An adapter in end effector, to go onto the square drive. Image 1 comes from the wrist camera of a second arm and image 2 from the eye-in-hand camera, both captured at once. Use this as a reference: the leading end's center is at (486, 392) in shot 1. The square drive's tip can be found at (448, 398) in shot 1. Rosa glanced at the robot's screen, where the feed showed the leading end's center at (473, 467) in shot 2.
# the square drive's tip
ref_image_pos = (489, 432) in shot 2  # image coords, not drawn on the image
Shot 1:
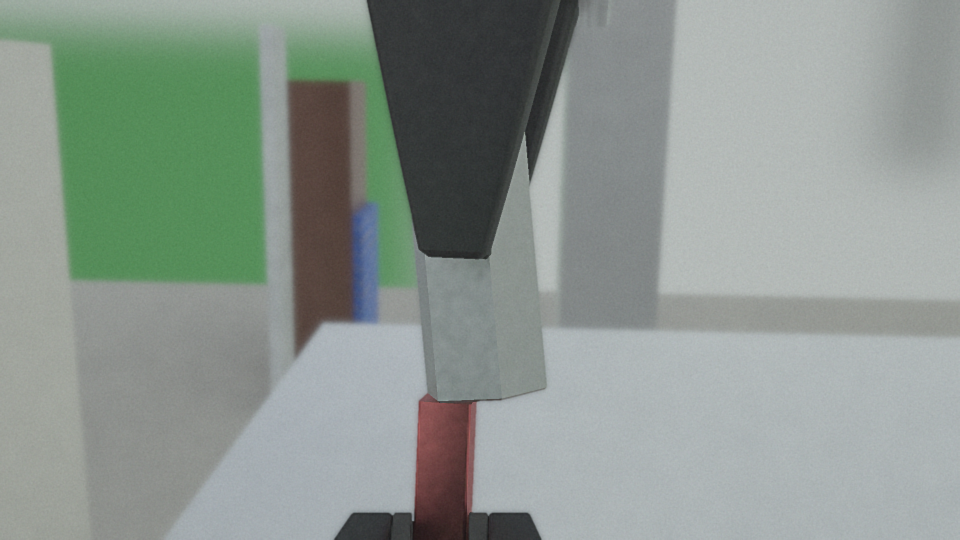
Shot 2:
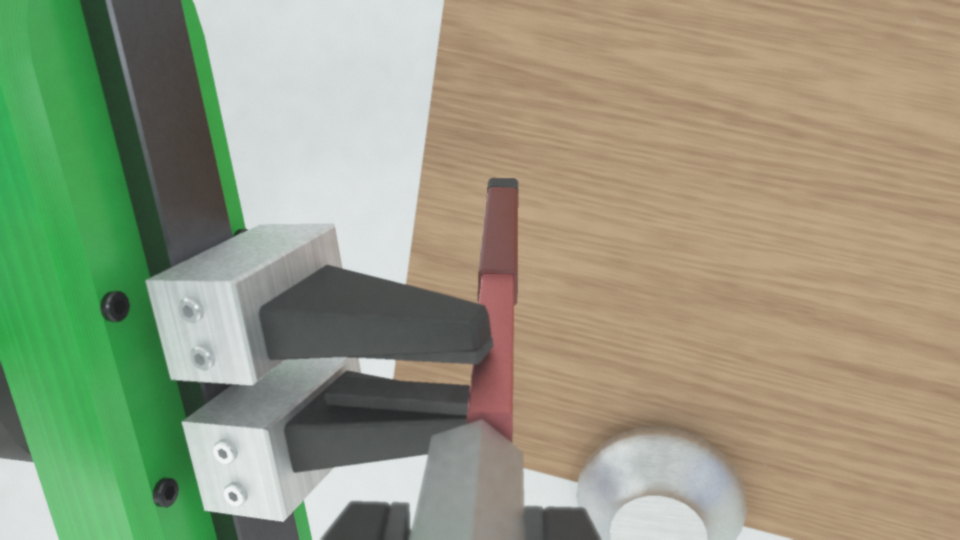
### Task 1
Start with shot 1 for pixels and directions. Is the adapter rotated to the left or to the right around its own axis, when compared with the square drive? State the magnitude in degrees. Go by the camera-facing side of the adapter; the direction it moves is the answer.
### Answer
20.5 degrees right
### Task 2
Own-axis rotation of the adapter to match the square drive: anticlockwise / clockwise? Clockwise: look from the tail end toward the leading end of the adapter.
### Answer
clockwise
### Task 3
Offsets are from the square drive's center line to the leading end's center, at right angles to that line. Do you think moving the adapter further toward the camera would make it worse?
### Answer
Yes
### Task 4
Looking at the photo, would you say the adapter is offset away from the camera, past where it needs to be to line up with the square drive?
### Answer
No
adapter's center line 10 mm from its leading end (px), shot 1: (478, 307)
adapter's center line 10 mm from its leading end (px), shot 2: (469, 502)
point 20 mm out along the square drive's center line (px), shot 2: (484, 523)
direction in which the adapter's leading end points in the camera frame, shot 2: [0.04, -0.23, 0.97]
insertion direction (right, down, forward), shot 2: [0.04, -0.36, 0.93]
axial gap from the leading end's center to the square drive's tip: 1.4 mm
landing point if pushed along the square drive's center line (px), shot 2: (473, 461)
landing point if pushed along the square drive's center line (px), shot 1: (485, 404)
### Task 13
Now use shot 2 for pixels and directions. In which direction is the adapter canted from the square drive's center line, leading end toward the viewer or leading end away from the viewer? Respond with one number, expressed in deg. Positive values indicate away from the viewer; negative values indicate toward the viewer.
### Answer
7.7
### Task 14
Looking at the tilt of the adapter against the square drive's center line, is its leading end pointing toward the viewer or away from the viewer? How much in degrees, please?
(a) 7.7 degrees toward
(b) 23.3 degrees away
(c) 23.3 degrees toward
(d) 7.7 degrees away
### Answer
d
